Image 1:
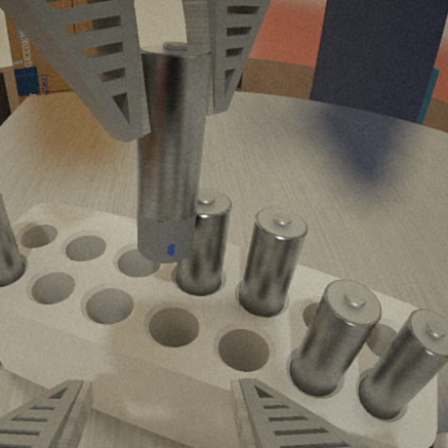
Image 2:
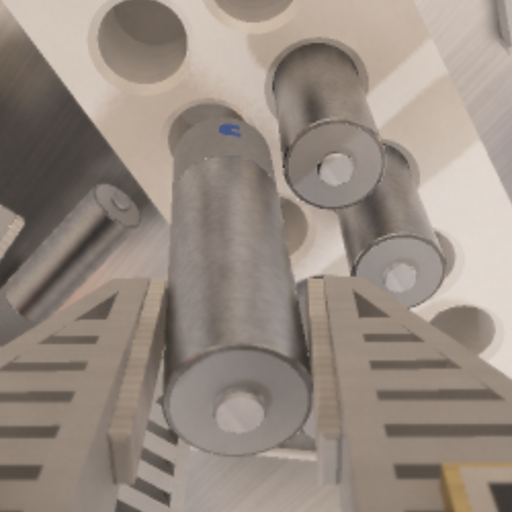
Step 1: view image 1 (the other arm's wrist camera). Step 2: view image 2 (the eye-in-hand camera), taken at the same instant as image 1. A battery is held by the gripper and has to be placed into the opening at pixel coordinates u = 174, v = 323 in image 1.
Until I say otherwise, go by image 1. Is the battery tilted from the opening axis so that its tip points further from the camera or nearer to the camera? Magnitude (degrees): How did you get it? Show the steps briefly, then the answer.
Tip at (165, 246)
50 mm back along its center line: (175, 49)
If it were straight, that would be at (166, 50)
The difference has a component of 1.4 px further from the camera
At about 0.9 px/mm, that's 1.4 / 0.9 = 1.6 mm
Its back end leans asin(1.6 / 50) = 2° that way, so its tip points nearer to the camera
Answer: Nearer, 2 degrees
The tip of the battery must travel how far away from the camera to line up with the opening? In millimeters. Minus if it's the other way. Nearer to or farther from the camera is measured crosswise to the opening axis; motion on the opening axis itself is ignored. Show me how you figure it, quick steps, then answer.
Image 1: tip at (165, 246), opening at (174, 323)
Image 2: tip at (222, 161), opening at (209, 145)
Let g be the gap along the axis, d the offset away from image 1's camera, and s the offset to the right in image 1
s ≈ -2.9 mm
In image 1 it looks 19.8 mm out along the axis: 0.63 g + 0.78 d + 0.02 s = 19.8
In image 2 it looks 2.2 mm out along the axis: 0.44 g - 0.75 d + 0.5 s = 2.2
Solving: g = 21.7 mm, d = 7.9 mm
Answer: -7.9
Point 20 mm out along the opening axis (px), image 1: (176, 272)
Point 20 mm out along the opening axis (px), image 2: (206, 202)
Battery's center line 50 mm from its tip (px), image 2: (239, 405)
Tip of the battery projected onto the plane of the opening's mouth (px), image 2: (224, 102)
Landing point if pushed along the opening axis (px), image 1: (164, 302)
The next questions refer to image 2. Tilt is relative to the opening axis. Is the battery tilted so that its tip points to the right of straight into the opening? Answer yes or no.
no
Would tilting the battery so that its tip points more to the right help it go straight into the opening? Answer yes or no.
yes
